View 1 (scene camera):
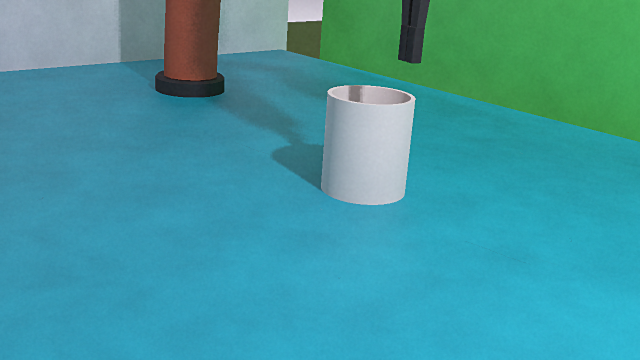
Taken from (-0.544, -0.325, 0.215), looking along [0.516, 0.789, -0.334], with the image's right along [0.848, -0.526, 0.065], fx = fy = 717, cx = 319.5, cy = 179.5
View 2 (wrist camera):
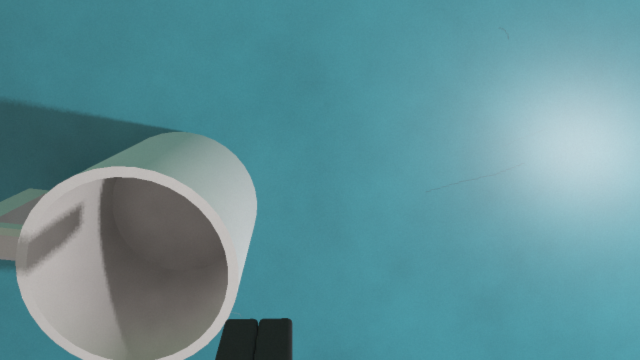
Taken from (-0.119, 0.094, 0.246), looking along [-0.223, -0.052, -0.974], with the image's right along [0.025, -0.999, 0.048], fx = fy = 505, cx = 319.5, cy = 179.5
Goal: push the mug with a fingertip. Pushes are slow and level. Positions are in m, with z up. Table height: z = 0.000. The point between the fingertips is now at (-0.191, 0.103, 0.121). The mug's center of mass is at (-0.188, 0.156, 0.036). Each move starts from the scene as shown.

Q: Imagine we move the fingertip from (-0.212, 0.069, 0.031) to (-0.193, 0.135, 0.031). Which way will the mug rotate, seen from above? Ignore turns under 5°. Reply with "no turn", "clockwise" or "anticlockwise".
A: no turn

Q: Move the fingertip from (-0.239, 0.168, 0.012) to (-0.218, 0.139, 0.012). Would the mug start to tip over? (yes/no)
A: no

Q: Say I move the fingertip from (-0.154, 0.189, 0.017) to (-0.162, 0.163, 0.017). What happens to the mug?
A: It slides, and turns clockwise by about 25° (seen from above).

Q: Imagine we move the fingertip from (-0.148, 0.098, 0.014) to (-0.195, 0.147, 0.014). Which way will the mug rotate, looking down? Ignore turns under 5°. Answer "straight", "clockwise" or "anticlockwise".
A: clockwise

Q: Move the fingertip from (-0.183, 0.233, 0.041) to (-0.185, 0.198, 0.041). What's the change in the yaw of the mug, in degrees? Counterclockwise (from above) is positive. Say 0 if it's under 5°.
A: 0

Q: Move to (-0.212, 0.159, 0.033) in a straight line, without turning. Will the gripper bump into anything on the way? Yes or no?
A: Yes

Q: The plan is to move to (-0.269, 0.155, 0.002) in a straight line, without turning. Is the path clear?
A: No.
